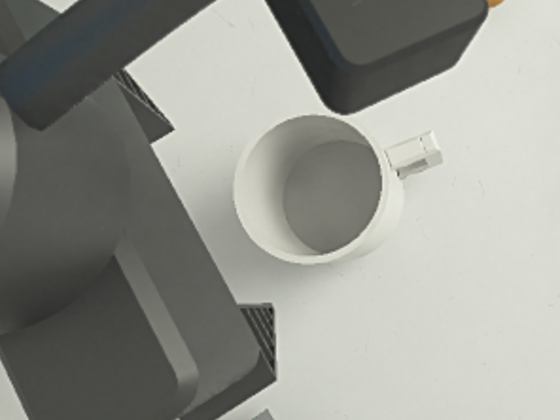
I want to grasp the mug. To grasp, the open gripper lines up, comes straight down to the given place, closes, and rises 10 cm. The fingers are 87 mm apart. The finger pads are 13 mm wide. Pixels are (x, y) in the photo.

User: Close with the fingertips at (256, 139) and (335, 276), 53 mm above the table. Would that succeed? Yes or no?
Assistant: Yes
